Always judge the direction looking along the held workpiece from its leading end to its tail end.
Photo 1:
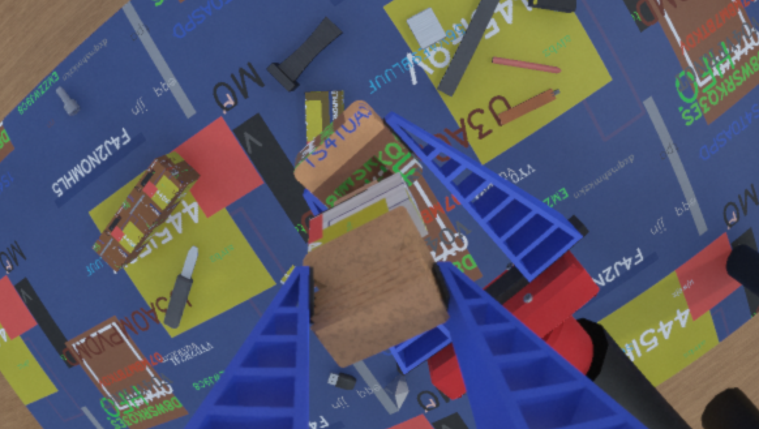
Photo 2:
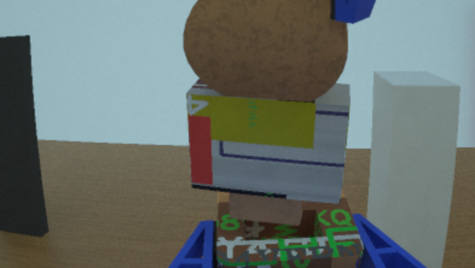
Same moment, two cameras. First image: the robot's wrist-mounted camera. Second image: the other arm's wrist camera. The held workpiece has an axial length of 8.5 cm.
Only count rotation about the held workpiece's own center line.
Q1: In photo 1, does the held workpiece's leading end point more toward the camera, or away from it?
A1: away
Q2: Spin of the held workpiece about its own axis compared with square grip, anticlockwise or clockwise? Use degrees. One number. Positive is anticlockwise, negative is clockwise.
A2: -29.2
